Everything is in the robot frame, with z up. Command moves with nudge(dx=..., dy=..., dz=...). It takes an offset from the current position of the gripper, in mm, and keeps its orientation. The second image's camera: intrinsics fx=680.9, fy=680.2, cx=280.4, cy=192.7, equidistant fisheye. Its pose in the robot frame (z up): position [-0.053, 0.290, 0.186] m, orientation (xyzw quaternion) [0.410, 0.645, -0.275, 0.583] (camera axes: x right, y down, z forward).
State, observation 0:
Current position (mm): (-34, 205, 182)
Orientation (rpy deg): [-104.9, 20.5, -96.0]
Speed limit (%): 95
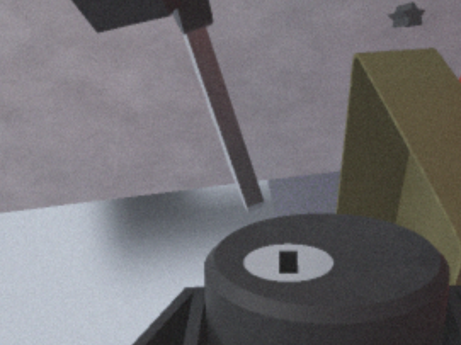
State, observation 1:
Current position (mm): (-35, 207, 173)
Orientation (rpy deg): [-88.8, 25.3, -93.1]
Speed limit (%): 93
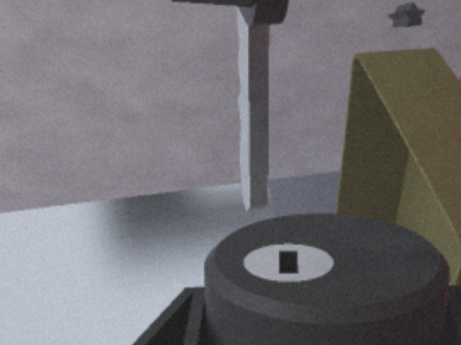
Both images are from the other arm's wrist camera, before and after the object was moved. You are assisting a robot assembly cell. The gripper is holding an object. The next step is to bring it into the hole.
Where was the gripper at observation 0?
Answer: (-34, 205, 182)

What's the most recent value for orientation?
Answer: [-88.8, 25.3, -93.1]
